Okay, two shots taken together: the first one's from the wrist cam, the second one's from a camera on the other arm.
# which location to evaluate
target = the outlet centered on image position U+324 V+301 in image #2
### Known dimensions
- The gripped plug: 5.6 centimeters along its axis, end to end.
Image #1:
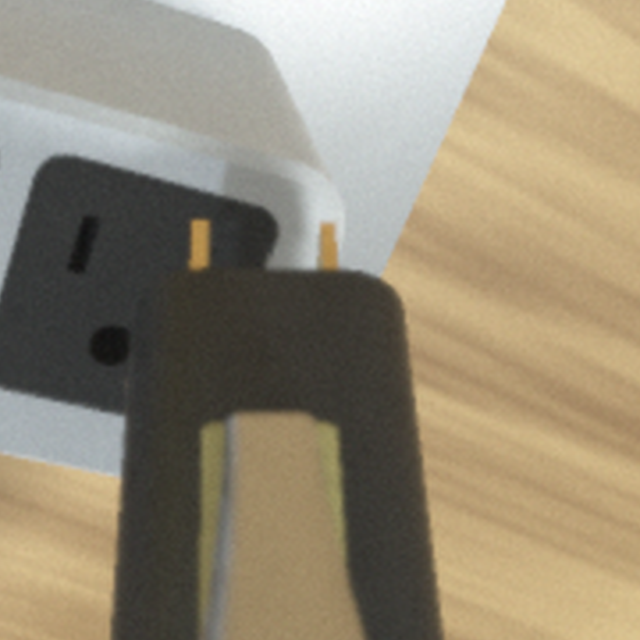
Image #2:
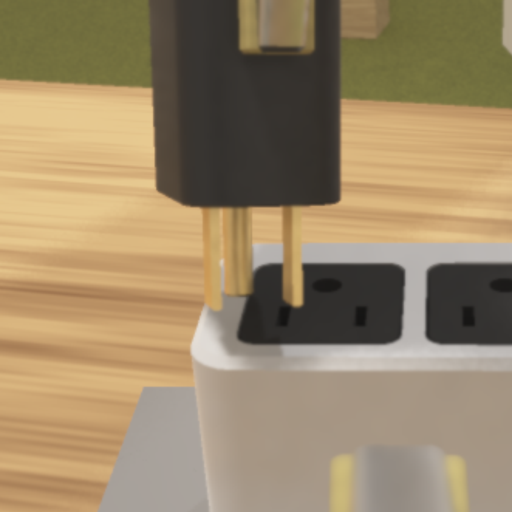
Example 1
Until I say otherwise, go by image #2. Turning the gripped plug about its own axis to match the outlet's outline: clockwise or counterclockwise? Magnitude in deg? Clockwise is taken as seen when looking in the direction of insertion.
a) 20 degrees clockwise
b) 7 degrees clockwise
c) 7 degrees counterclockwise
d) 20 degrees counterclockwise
a

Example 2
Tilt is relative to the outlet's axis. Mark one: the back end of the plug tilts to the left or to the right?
right

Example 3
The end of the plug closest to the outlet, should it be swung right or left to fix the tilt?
It should be swung right.

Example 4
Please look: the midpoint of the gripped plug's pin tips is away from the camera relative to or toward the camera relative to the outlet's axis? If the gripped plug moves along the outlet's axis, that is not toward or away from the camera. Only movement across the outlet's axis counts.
toward

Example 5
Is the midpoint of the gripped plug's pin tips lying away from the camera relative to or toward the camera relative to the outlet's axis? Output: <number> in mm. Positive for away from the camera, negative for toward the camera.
-7

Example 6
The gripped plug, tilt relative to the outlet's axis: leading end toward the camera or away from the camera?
toward

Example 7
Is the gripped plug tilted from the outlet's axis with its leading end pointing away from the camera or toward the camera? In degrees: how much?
toward, 18 degrees

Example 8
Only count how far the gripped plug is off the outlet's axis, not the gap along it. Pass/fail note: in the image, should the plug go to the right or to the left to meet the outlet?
To the right

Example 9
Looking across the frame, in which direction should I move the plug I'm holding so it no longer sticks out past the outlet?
To the right.
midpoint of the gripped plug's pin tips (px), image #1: [261, 277]
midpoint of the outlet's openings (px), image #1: [127, 300]
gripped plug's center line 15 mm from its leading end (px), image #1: [264, 387]
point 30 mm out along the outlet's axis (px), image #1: [147, 463]
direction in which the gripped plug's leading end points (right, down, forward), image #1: [0.00, -0.77, 0.64]
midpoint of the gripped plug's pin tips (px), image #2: [246, 301]
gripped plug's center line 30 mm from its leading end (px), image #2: [242, 107]
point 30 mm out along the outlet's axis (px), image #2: [315, 128]
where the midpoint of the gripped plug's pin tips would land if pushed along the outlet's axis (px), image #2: [248, 326]
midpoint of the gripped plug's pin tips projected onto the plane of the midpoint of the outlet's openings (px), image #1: [255, 257]

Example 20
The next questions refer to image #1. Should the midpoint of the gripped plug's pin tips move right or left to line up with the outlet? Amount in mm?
left, 14 mm

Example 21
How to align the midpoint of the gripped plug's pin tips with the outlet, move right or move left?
left
